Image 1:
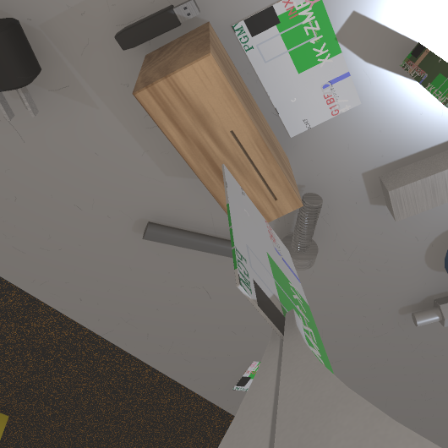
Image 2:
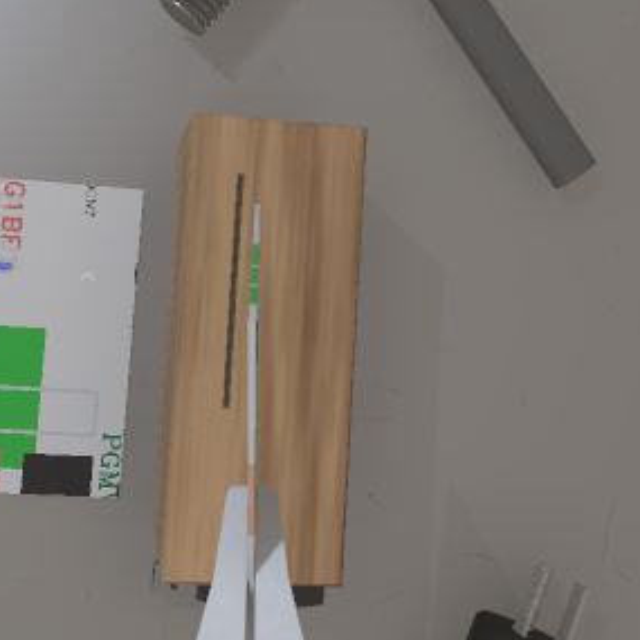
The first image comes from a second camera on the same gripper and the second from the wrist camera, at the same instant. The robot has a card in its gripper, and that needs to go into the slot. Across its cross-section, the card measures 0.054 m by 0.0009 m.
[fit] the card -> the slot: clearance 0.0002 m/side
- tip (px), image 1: [257, 210]
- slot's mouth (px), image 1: [255, 168]
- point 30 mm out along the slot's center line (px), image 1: [261, 202]
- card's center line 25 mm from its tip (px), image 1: [264, 237]
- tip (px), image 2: [256, 343]
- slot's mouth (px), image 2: [233, 290]
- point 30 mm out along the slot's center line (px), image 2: [250, 293]
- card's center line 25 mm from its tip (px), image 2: [255, 384]
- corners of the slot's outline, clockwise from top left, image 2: [238, 178], [243, 178], [229, 404], [223, 404]
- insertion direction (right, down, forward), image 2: [-0.16, 0.06, 0.99]
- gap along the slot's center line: 46 mm
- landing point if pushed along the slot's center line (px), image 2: [229, 330]
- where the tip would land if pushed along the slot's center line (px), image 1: [247, 155]
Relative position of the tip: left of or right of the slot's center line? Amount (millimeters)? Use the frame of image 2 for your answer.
1 mm left
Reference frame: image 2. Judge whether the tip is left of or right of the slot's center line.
left
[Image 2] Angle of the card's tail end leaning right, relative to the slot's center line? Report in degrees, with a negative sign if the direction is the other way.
-8.1
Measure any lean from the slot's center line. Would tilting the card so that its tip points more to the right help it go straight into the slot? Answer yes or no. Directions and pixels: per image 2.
no
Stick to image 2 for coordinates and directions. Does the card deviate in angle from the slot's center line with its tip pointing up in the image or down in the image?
up
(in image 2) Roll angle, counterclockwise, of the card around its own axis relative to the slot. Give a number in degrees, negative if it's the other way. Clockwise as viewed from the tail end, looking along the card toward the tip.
4.0
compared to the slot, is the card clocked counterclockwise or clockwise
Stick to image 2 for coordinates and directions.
counterclockwise
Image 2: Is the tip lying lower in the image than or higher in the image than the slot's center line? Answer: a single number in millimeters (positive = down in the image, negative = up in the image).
9
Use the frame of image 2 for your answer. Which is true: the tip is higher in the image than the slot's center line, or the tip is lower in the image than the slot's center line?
lower
